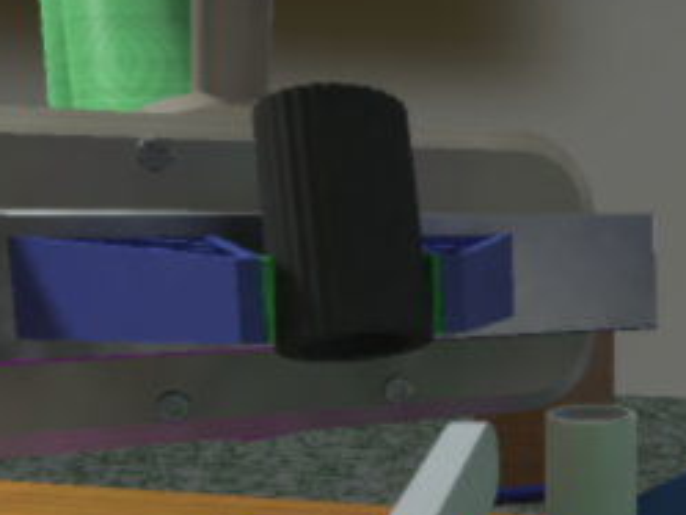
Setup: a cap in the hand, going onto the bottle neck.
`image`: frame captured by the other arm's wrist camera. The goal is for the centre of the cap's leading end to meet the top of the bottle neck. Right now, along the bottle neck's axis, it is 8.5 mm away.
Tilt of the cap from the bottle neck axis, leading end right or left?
Right
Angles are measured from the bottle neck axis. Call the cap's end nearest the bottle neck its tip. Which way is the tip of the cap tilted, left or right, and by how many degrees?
Right, 5 degrees
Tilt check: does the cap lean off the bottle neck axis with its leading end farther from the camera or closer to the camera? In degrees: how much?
20 degrees closer
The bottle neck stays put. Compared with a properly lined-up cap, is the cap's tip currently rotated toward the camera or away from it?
The tip is rotated 20° toward the camera.
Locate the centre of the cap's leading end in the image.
(356, 345)
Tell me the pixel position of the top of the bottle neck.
(590, 413)
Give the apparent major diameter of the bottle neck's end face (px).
91
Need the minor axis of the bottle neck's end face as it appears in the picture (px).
18
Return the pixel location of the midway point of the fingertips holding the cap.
(356, 298)
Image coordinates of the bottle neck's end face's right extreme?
(635, 411)
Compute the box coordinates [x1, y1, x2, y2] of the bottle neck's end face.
[544, 404, 636, 422]
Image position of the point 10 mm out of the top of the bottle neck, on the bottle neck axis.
(590, 334)
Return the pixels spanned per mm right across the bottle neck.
8.0
